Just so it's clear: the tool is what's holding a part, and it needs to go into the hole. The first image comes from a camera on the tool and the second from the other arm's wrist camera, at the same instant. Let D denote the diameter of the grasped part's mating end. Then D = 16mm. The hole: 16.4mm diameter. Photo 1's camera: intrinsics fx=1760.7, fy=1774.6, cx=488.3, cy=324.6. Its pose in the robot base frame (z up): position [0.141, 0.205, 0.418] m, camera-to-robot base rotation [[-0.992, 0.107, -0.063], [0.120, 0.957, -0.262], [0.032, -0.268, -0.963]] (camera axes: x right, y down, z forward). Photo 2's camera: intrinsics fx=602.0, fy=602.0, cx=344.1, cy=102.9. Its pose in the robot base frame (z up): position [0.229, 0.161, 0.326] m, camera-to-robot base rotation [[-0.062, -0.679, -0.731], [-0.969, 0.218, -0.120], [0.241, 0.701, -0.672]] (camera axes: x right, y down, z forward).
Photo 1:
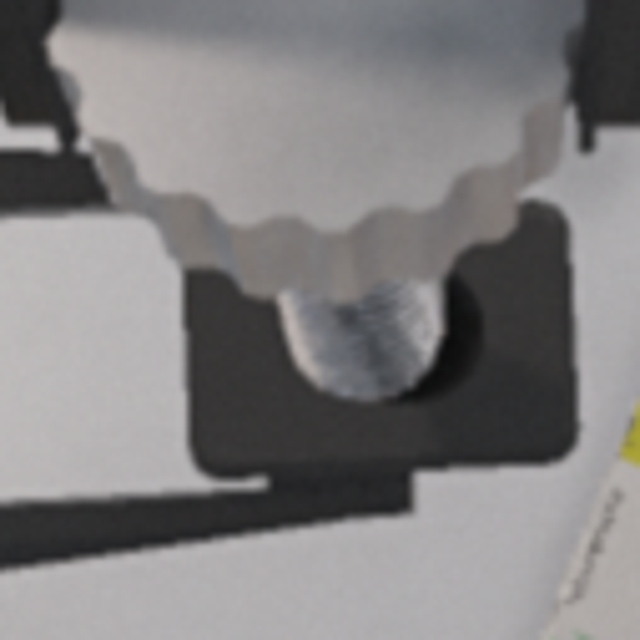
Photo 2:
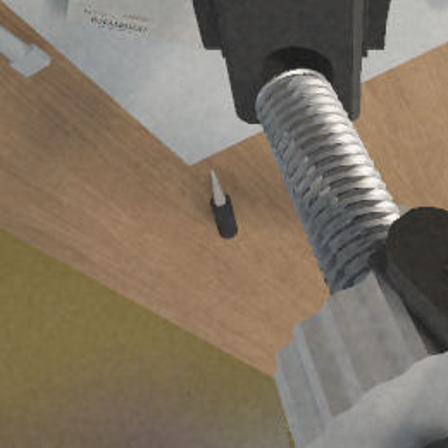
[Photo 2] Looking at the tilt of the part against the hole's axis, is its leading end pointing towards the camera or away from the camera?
away
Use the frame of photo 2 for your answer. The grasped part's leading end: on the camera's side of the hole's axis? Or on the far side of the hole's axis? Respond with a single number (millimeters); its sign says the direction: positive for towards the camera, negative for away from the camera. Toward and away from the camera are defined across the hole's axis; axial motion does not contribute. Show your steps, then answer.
Leading end at (292, 97), hole at (297, 74)
Gap along the axis ≈ 11.3 mm
Pushed straight in, it lands at (295, 58)
Its miss has a component of 16.0 px towards the camera
Scale that way ≈ 3.35 px/mm
Offset = 16.0 / 3.35 = 4.8 mm
=> 4.8
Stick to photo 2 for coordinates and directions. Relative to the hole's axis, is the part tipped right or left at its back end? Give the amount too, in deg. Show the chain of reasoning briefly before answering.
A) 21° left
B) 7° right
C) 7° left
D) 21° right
Leading end at (292, 97)
50 mm back along its center line: (398, 320)
If it were straight, that would be at (271, 349)
The difference has a component of 124.1 px right
At about 6.88 px/mm, that's 124.1 / 6.88 = 18.0 mm
Its back end leans asin(18.0 / 50) = 21° that way, so its leading end points left
=> D
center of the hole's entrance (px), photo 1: (410, 331)
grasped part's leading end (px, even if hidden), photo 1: (366, 330)
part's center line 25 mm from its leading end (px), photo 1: (350, 223)
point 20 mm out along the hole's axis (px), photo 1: (414, 326)
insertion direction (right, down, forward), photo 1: [-0.06, 0.03, 1.00]
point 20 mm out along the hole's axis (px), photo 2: (291, 145)
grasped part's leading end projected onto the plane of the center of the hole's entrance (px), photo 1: (367, 333)
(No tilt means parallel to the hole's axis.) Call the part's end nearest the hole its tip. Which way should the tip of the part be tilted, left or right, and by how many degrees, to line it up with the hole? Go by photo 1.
Left, 3 degrees
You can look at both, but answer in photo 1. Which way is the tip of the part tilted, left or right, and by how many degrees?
Right, 3 degrees
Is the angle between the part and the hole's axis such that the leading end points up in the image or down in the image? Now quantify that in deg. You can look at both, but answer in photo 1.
21° down
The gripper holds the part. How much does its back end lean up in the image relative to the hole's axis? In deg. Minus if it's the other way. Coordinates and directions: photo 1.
21
